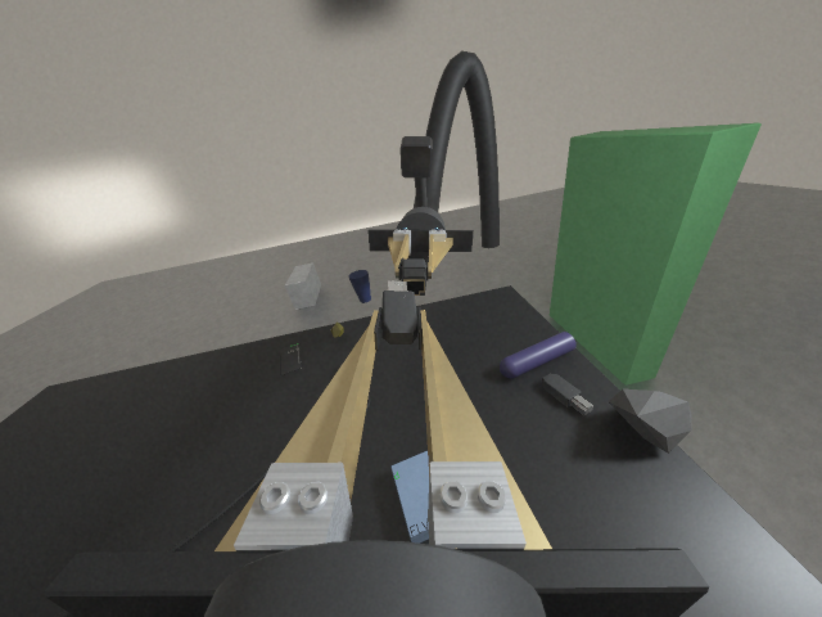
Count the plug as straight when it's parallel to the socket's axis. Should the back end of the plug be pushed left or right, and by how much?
Left, 5°

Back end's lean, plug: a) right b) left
a

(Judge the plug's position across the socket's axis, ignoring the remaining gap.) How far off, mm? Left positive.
11 mm

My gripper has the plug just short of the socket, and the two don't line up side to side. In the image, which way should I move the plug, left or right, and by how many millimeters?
Right, 11 mm

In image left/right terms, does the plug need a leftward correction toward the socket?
No

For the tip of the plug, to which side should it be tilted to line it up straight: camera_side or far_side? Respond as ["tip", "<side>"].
["tip", "far_side"]
